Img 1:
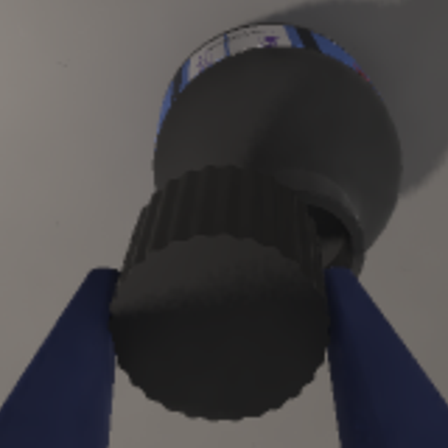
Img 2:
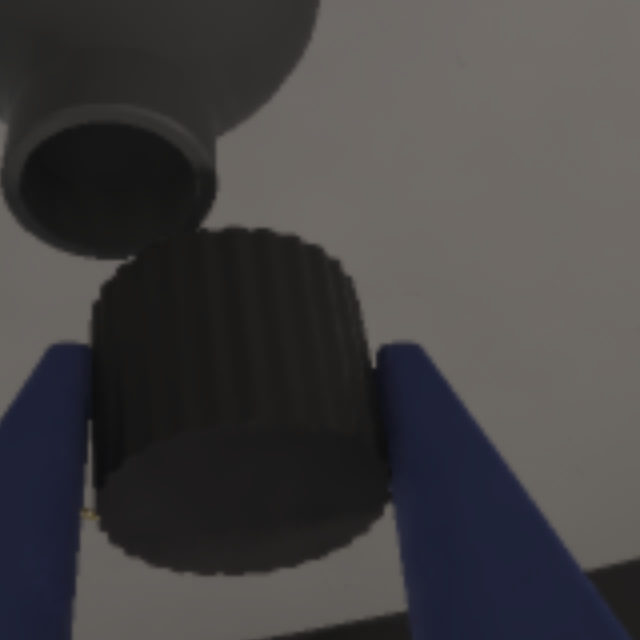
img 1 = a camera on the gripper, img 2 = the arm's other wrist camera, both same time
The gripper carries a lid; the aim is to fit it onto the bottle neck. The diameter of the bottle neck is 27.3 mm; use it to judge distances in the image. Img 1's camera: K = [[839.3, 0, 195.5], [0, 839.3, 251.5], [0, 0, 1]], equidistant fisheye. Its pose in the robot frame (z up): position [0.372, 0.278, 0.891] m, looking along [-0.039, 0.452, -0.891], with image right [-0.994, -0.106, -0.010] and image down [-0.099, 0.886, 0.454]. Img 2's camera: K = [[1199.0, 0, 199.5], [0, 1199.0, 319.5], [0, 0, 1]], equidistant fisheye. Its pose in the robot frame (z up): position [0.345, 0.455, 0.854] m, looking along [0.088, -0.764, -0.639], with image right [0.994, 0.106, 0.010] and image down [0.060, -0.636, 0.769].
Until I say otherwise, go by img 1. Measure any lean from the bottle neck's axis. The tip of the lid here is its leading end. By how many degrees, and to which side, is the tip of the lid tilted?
3° to the right
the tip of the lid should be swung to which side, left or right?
left
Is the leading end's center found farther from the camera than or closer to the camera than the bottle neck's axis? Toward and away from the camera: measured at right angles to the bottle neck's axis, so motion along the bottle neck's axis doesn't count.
Closer
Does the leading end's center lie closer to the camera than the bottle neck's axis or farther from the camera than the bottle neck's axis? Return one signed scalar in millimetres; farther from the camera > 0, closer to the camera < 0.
-10
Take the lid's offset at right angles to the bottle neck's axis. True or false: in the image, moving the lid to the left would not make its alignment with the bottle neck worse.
False
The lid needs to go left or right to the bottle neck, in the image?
Right
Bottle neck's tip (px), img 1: [297, 256]
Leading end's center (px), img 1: [225, 252]
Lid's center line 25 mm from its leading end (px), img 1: [219, 329]
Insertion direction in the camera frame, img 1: [0.01, -0.45, 0.89]
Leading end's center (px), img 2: [225, 320]
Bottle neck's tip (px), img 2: [108, 189]
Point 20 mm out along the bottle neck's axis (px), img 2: [101, 311]
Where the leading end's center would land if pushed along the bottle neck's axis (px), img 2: [222, 233]
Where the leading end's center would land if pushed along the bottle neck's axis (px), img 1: [223, 217]
